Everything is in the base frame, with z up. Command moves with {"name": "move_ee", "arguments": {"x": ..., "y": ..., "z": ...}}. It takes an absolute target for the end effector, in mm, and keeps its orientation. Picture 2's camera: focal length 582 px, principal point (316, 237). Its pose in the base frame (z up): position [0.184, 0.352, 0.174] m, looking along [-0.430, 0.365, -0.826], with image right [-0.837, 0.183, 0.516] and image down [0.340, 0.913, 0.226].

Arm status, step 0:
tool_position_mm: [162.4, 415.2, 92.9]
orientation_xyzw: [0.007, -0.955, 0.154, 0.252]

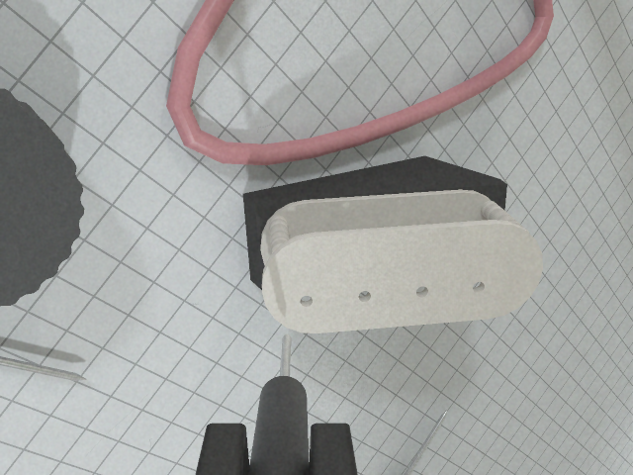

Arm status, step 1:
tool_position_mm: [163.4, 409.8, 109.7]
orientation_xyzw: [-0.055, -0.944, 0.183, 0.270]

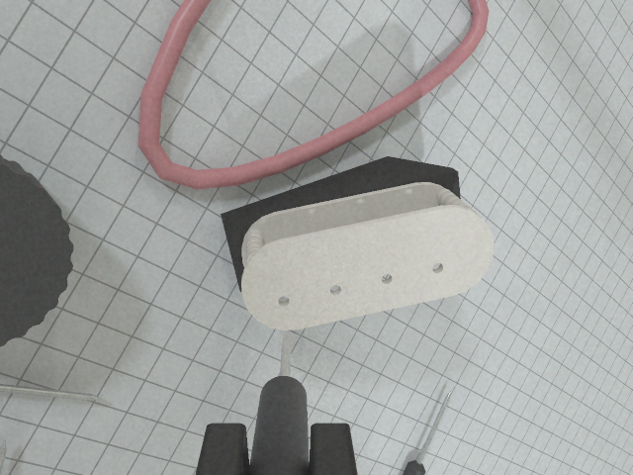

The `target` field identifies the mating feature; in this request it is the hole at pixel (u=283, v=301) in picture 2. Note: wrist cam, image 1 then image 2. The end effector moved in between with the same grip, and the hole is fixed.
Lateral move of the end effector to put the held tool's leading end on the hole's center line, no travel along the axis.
{"name": "move_ee", "arguments": {"x": 163.1, "y": 410.2, "z": 109.8}}
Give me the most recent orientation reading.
[-0.055, -0.944, 0.183, 0.270]
